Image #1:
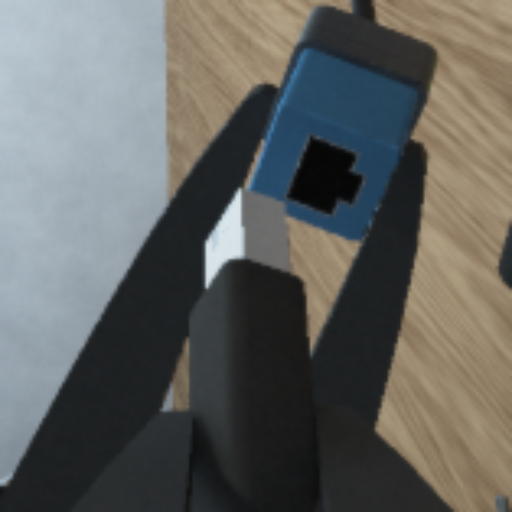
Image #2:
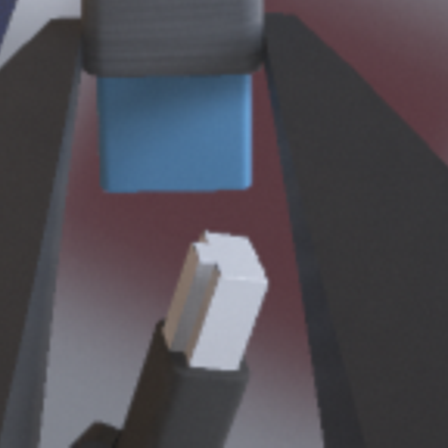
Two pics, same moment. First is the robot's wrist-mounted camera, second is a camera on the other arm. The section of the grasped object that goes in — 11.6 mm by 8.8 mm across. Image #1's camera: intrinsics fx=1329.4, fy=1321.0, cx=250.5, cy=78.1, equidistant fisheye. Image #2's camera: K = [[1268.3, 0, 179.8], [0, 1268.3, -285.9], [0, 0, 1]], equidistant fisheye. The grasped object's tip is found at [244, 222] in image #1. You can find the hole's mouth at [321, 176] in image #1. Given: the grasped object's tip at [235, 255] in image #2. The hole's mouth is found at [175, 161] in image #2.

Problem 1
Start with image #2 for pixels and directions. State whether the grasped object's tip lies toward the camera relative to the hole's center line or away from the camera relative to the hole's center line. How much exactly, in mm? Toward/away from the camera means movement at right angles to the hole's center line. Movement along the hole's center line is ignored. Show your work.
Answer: Image #2: tip at [235, 255], hole at [175, 161]
Image #1: tip at [244, 222], hole at [321, 176]
Let g be the gap along the axis, d the offset away from image #2's camera, and s the offset to the right in image #2
s ≈ 7.7 mm
In image #2 it looks 12.9 mm out along the axis: 0.92 g - 0.4 d + 0.01 s = 12.9
In image #1 it looks 9.7 mm out along the axis: 0.61 g - 0.79 d = 9.7
Solving: g = 12.9 mm, d = -2.3 mm
Answer: toward, 2.3 mm
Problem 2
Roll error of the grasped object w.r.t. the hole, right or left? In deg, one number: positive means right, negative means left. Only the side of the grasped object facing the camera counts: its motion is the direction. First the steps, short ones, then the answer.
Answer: Across its tip, its midline runs from [203, 251] to [266, 259]
Matched to the hole, that would run from [202, 248] to [267, 262]
So it's rolled about 10° right
Answer: +10
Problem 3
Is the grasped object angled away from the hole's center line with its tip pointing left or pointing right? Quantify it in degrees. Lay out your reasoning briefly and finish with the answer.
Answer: Tip at [235, 255]
30 mm back along its center line: [175, 428]
If it were straight, that would be at [235, 435]
The difference has a component of 60.2 px left
At about 7.15 px/mm, that's 60.2 / 7.15 = 8.4 mm
Its tail end leans asin(8.4 / 30) = 16° that way, so its tip points right
Answer: right, 16°
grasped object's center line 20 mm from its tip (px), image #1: [247, 326]
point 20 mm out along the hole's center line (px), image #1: [289, 262]
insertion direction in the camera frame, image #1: [0.25, -0.51, 0.82]
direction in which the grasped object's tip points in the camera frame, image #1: [-0.02, -0.58, 0.81]
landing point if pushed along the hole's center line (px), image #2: [234, 167]
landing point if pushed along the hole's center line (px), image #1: [267, 169]
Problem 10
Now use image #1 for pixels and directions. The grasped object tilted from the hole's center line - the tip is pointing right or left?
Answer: left
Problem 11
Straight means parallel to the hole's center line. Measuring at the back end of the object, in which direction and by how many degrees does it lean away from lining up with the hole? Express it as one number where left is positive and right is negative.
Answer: -16°
